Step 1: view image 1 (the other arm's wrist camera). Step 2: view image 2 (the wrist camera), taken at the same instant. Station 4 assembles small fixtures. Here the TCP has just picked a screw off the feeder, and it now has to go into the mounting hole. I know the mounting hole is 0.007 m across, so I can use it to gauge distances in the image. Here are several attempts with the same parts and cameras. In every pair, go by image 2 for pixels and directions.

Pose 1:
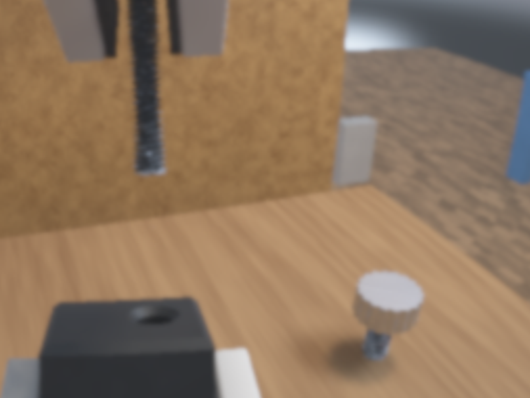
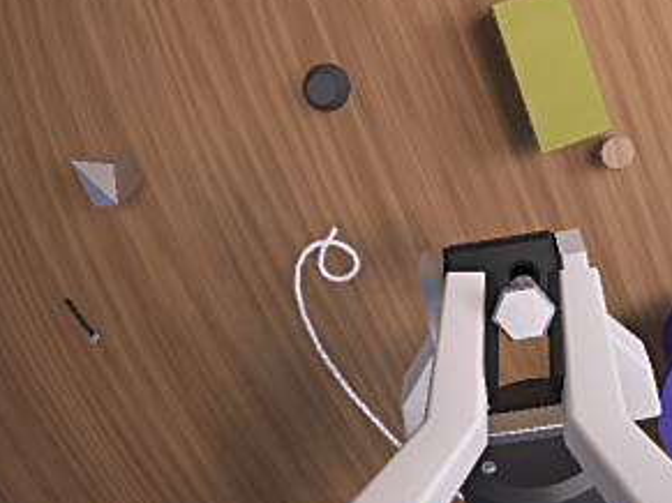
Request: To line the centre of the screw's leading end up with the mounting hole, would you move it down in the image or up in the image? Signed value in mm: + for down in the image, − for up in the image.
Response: 0.0
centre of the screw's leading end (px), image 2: (522, 288)
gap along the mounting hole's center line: 26.7 mm

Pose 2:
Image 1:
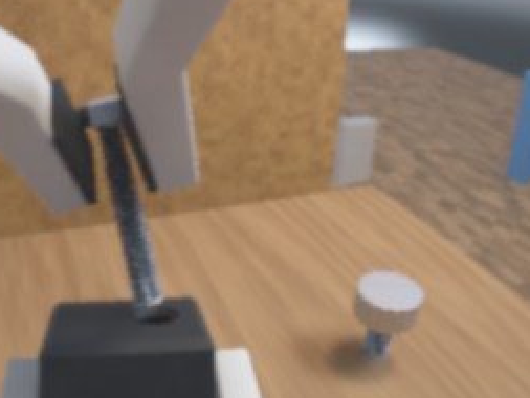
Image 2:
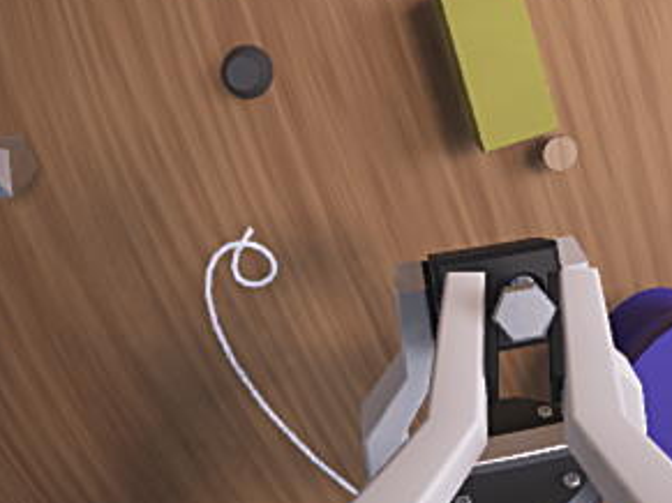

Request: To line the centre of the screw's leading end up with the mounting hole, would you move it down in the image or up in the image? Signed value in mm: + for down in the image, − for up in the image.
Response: 1.4
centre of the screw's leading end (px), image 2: (522, 288)
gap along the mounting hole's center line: 2.2 mm

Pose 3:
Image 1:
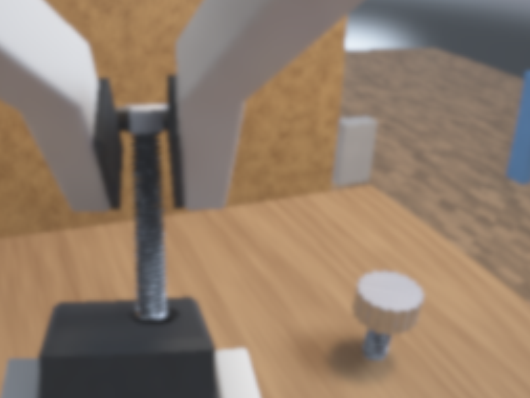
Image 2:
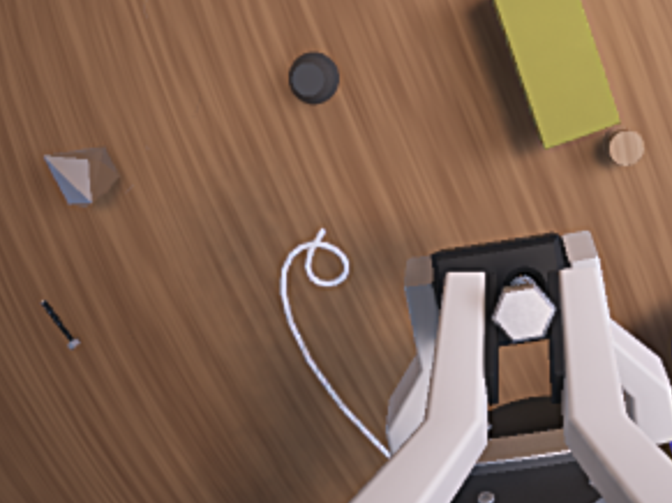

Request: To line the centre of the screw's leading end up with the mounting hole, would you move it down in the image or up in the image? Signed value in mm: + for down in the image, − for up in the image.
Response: -0.1
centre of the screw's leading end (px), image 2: (522, 288)
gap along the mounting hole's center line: 0.2 mm

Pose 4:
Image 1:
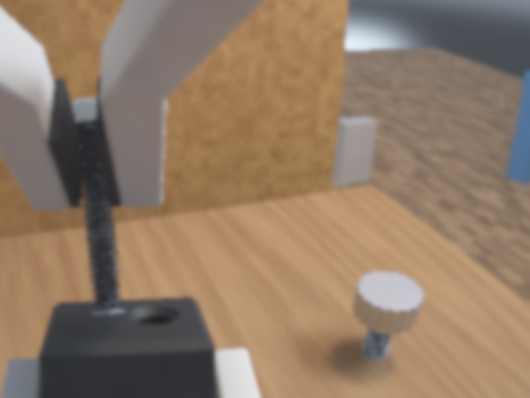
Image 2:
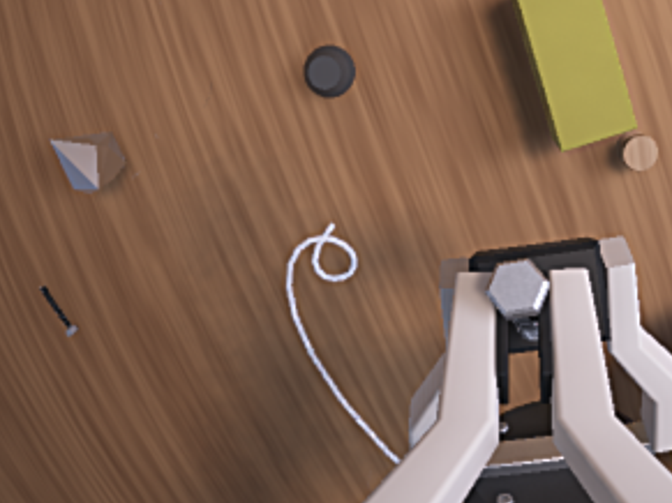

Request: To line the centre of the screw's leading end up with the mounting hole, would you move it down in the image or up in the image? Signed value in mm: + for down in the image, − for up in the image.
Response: -7.6
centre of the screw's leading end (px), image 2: (531, 328)
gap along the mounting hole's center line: 3.1 mm

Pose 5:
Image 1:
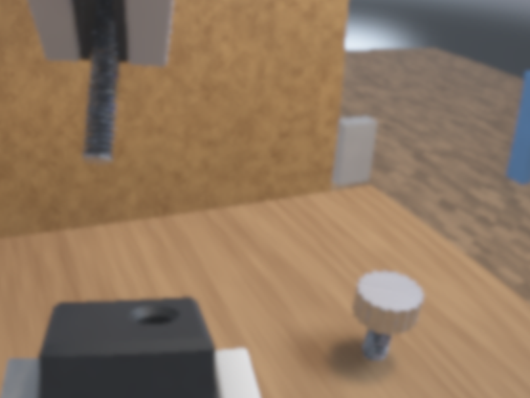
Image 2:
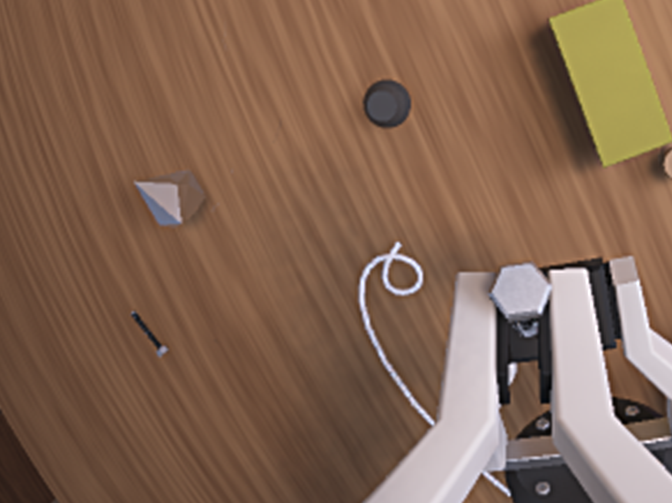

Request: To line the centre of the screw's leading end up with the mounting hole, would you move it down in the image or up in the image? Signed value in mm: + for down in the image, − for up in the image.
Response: 1.0
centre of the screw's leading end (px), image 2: (527, 324)
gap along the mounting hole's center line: 29.1 mm
